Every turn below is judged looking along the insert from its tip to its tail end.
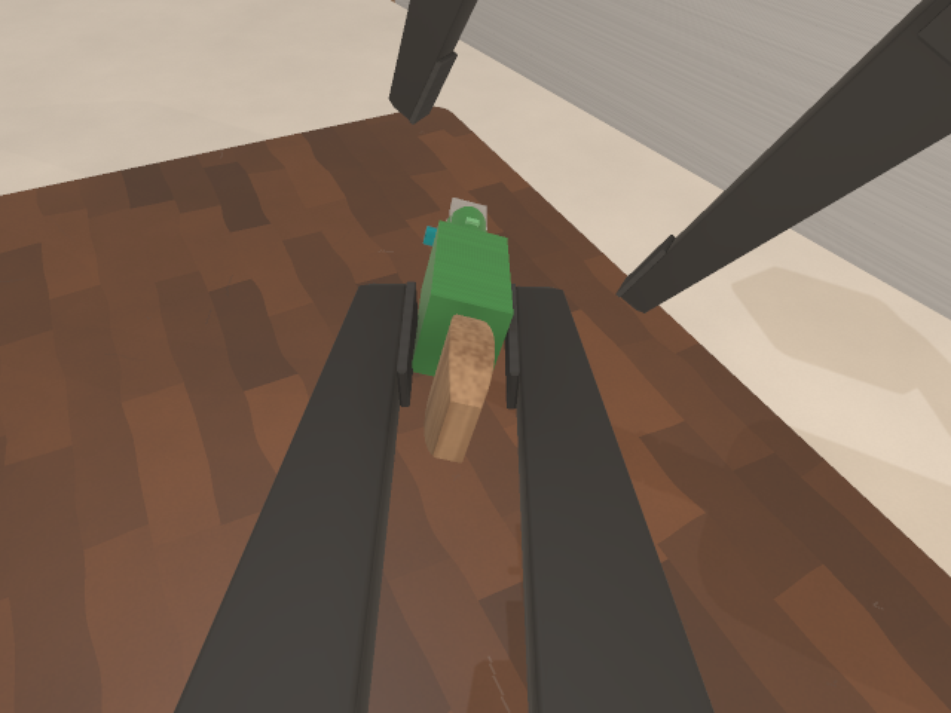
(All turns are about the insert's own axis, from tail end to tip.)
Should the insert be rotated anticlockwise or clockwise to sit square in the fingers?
clockwise
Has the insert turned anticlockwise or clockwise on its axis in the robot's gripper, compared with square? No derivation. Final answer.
anticlockwise
